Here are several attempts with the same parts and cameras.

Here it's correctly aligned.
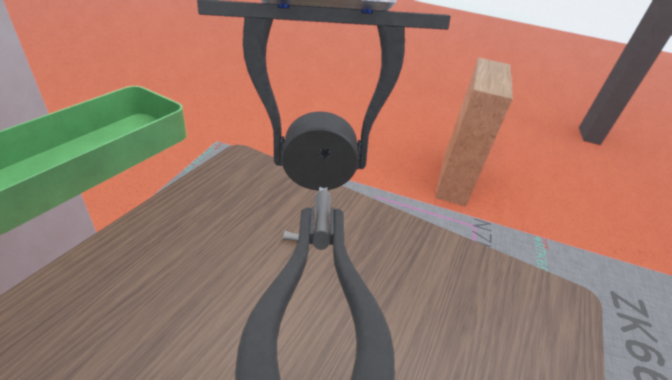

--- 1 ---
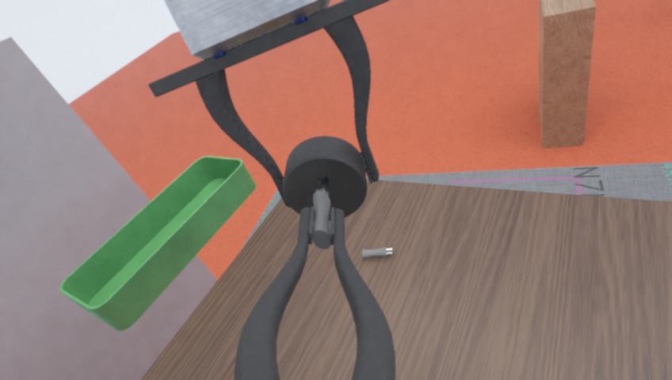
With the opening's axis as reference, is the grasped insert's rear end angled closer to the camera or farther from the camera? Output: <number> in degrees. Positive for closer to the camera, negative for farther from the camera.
2
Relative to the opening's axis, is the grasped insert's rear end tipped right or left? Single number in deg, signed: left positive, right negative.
-2
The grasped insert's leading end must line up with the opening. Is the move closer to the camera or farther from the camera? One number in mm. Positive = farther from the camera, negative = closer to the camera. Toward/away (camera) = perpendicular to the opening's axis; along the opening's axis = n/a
-0.7
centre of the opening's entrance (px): (324, 181)
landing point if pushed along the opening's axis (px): (322, 182)

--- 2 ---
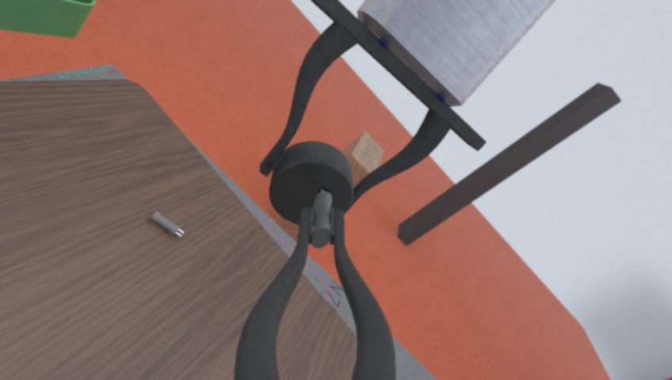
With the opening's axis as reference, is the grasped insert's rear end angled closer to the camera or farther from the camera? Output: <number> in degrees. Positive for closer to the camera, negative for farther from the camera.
3
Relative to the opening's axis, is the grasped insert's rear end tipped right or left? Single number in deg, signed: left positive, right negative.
2
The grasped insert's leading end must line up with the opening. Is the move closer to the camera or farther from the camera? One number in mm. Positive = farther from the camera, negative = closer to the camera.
2.9
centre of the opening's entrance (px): (322, 192)
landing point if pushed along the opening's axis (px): (323, 186)

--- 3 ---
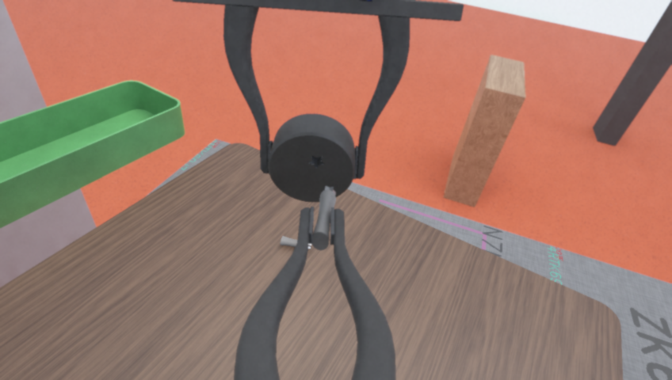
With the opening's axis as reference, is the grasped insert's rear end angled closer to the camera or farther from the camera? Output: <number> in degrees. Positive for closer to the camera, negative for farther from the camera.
-2
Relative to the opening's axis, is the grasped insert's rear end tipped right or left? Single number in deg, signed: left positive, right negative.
5
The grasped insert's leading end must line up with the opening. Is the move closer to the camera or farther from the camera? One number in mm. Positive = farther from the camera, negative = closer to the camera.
-8.1
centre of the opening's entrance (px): (316, 161)
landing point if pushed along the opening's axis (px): (330, 178)

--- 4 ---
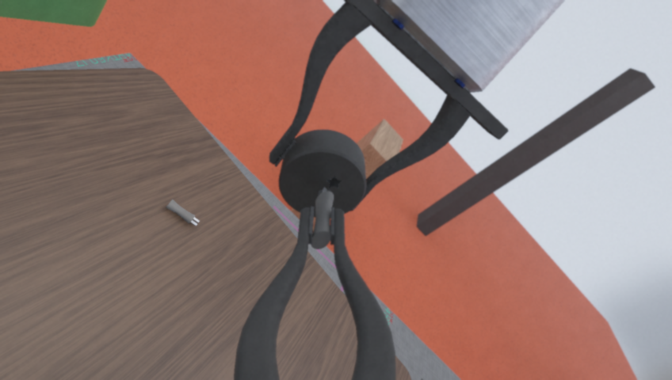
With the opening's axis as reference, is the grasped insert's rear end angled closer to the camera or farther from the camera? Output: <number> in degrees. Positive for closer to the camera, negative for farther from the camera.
1
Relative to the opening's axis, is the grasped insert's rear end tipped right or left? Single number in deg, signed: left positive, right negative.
1
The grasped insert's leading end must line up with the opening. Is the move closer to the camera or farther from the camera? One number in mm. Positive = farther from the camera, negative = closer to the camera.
-3.0
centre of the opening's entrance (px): (334, 182)
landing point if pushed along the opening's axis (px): (325, 188)
